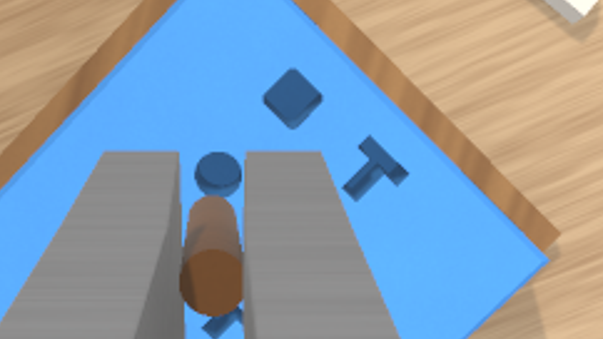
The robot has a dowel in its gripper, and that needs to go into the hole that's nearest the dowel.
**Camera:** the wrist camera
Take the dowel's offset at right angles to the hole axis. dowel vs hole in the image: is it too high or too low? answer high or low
high
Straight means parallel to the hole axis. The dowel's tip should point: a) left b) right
b
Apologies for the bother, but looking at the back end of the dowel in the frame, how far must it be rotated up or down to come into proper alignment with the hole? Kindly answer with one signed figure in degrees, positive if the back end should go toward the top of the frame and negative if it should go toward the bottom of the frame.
-4°
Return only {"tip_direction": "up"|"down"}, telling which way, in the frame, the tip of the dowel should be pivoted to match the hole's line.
{"tip_direction": "up"}
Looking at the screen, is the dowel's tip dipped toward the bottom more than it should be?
Yes
